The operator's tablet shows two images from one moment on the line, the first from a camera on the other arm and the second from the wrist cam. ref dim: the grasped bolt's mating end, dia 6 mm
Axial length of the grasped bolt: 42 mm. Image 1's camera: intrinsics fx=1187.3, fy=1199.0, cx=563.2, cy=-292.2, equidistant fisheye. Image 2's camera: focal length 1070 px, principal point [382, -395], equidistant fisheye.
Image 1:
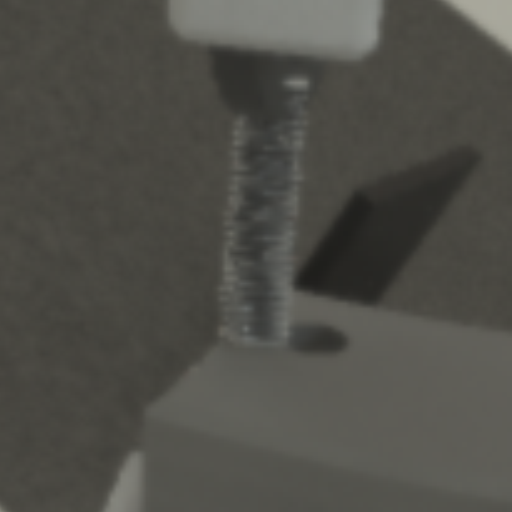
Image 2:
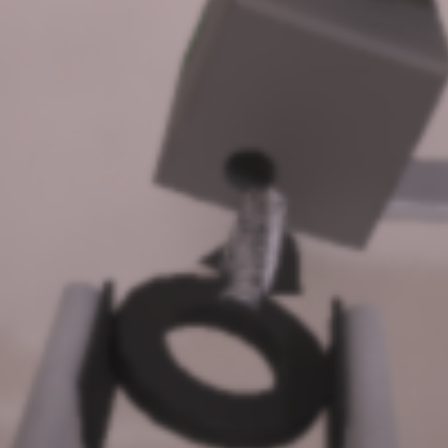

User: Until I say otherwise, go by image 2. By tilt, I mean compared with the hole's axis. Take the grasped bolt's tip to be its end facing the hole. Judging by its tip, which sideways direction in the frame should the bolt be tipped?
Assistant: Left
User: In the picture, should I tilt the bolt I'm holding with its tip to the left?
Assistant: Yes
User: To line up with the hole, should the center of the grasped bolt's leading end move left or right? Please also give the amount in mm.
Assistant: 2.2 mm left
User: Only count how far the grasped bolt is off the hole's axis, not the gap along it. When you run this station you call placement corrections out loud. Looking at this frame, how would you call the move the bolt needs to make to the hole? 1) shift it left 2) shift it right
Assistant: 1
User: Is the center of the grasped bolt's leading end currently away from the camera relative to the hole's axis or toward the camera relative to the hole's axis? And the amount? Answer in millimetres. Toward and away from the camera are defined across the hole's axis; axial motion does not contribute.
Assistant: 4.9 mm away
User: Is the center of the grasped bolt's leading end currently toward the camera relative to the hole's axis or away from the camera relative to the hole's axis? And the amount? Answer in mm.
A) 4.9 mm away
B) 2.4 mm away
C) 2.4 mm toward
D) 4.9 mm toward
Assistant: A
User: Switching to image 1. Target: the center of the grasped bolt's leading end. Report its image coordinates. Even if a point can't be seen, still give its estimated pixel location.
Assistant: [254, 337]
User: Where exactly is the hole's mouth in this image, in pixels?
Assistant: [312, 338]
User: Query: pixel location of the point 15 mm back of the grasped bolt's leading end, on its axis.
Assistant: [266, 167]
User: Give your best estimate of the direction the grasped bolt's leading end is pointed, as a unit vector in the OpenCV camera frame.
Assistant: [-0.09, 0.97, -0.22]
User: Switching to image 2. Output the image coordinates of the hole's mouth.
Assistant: [250, 171]
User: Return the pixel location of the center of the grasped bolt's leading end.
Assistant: [265, 206]
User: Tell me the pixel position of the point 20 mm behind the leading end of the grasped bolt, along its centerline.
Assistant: [237, 300]
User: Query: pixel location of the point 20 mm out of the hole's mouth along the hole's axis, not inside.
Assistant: [242, 264]
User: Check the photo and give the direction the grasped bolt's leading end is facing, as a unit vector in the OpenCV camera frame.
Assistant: [0.05, -0.01, 1.00]
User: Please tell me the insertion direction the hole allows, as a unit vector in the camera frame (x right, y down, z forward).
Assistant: [-0.07, -0.02, 1.00]
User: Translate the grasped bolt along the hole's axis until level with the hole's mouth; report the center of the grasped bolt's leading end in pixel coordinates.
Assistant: [265, 204]
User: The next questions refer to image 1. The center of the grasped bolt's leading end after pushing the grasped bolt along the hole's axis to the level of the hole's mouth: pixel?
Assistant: [254, 342]
